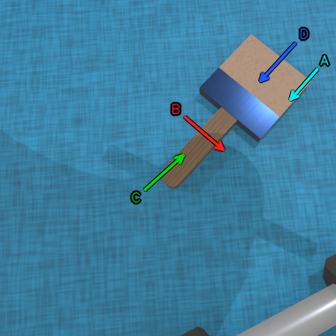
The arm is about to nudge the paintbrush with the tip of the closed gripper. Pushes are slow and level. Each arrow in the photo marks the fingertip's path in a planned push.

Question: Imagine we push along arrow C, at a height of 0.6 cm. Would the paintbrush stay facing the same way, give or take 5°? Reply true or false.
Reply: true
